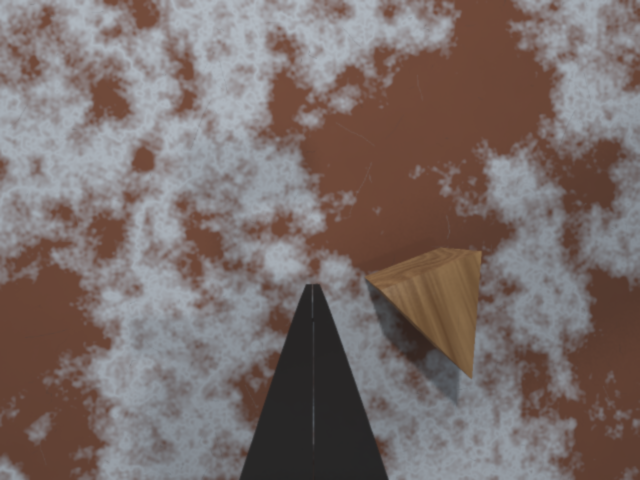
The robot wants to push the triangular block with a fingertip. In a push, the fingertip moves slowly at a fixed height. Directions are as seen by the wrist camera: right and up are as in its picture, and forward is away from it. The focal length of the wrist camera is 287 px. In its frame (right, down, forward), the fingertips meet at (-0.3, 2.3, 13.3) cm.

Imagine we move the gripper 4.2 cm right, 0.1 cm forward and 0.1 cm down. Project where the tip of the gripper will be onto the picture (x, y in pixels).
(403, 290)

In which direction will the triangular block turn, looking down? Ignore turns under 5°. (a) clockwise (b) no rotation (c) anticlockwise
a

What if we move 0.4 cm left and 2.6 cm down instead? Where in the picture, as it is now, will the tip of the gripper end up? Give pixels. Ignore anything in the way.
(303, 344)

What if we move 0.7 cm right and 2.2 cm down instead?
(328, 336)

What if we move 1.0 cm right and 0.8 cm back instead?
(335, 291)
